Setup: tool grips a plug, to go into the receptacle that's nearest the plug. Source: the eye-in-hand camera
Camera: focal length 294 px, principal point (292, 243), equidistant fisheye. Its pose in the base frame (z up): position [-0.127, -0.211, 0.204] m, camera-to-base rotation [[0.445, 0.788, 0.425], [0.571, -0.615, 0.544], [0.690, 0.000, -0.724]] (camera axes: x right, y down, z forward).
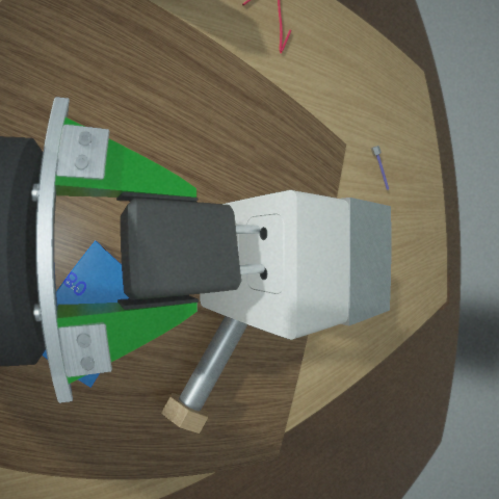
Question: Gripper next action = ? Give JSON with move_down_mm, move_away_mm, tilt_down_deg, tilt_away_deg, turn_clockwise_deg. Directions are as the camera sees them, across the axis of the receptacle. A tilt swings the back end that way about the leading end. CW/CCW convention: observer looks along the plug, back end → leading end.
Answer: {"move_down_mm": 2.3, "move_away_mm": -2.4, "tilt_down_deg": 0, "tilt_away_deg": 0, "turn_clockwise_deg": 11}
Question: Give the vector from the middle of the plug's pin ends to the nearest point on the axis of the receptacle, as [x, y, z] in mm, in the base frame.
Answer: [1.8, -1.4, 2.5]
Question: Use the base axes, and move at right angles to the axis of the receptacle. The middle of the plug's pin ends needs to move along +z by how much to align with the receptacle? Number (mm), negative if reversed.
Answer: 2.5
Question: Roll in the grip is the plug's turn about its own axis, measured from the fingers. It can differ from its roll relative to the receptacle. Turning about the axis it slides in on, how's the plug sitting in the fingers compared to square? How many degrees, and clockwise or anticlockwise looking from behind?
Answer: 11 degrees anticlockwise
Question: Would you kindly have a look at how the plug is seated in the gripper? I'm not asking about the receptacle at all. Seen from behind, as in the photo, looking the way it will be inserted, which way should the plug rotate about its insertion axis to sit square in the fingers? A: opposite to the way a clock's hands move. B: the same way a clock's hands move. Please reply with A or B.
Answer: B
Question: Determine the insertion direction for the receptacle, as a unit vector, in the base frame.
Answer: [0.62, 0.79, 0.00]
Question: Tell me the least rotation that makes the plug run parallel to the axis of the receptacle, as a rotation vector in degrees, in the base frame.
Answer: [0, 0, 0]
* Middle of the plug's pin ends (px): (260, 248)
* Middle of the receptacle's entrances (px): (263, 253)
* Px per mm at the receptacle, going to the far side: 1.3
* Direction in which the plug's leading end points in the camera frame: [0.72, 0.00, 0.69]
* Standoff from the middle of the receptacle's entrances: 0.2 mm
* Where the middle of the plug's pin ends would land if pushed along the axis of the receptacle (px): (260, 248)
